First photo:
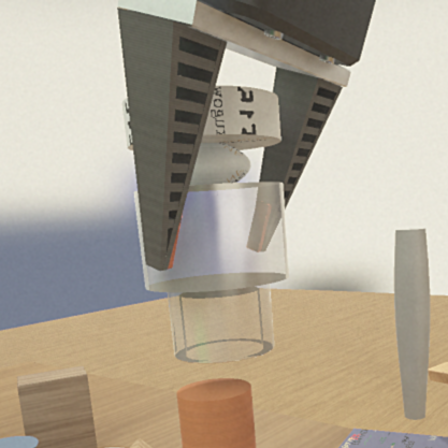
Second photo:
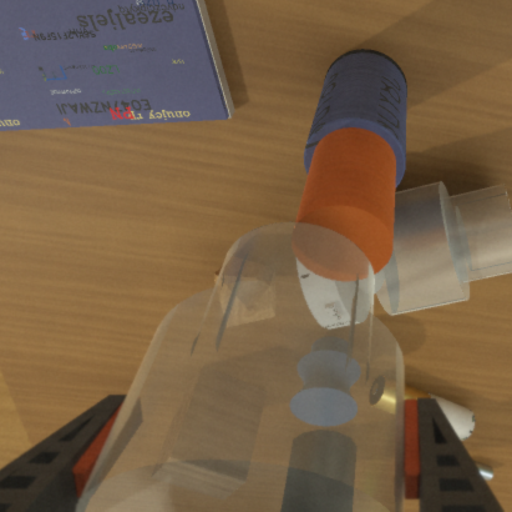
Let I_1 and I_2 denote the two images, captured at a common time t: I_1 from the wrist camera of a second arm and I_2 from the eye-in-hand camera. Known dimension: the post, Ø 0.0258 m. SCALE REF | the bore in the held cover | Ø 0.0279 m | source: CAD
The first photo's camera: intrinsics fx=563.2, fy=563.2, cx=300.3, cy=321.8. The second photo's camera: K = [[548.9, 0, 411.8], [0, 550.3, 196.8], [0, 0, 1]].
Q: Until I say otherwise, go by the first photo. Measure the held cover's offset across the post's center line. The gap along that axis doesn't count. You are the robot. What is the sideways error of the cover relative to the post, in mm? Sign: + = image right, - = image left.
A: +5.0 mm
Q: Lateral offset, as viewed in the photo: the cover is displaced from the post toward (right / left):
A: Right
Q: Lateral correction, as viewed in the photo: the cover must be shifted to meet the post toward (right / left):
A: Left
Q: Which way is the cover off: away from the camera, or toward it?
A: away
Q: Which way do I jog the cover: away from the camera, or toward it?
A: toward
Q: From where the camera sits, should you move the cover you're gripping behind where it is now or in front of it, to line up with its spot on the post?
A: In front
